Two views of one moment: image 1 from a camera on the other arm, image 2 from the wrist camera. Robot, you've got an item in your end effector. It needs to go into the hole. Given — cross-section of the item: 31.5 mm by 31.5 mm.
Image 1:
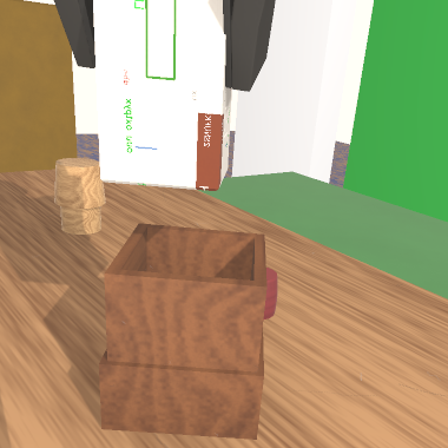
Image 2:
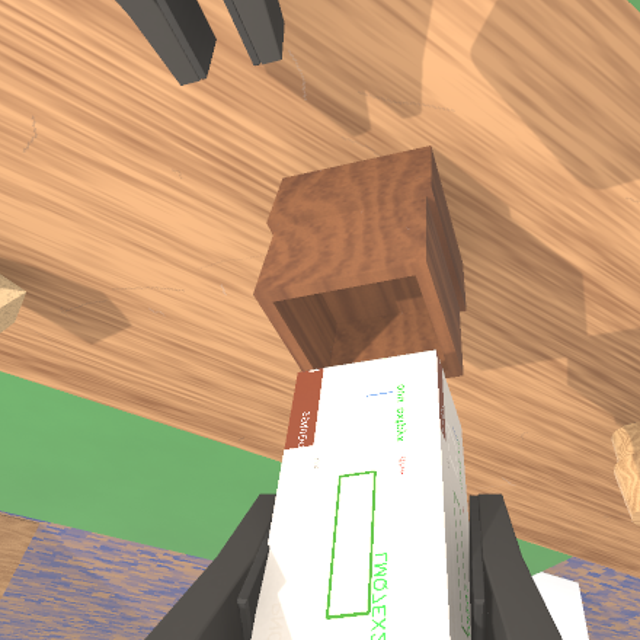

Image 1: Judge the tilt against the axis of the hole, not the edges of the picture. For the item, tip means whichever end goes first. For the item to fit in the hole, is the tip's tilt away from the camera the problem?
No
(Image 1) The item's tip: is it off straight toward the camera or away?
Toward, by 2°.
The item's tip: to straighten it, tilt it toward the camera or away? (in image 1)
Away, by 2°.
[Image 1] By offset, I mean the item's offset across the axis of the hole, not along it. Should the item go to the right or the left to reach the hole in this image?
The right
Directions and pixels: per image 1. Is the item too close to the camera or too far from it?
Too close
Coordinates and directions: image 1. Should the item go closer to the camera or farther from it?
Farther
